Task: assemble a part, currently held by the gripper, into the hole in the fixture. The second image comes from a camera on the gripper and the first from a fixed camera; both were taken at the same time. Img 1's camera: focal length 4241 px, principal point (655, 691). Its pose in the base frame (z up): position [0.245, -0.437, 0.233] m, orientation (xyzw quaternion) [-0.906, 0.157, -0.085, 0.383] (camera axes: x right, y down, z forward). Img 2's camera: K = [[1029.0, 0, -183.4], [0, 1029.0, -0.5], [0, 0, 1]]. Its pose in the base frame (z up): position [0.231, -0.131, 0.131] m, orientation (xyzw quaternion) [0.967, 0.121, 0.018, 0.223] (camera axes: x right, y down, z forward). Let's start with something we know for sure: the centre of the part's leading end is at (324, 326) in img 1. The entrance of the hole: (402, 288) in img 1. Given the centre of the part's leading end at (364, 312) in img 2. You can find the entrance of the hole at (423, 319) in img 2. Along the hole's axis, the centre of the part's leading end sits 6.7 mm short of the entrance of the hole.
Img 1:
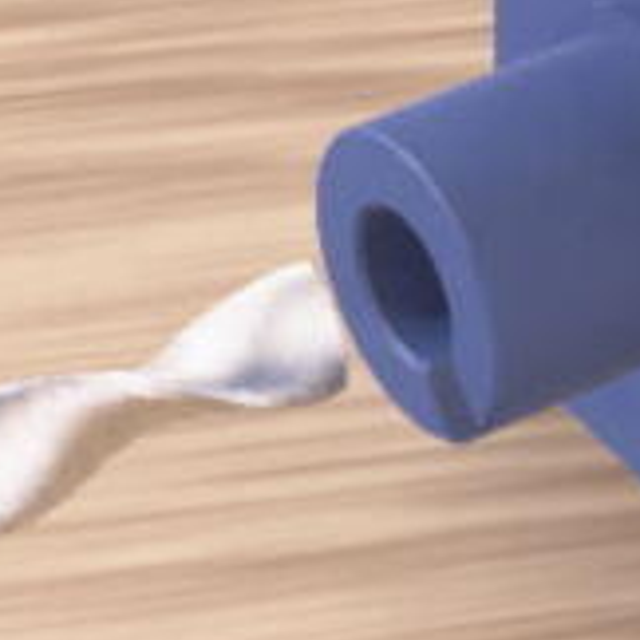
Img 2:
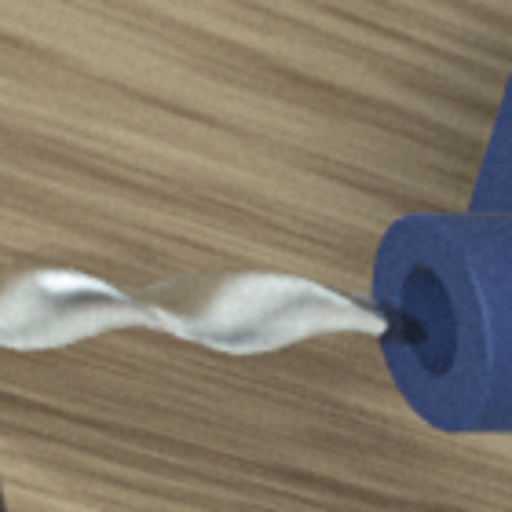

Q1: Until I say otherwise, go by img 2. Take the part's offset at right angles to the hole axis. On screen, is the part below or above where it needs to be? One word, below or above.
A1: above

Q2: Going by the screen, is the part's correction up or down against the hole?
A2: The correction is down on the screen.
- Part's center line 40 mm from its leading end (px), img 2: (31, 306)
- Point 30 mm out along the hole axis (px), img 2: (171, 320)
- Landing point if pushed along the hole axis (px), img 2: (420, 312)
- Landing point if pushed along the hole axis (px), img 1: (400, 296)

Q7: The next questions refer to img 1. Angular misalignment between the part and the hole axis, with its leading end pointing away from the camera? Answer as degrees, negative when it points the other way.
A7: -1
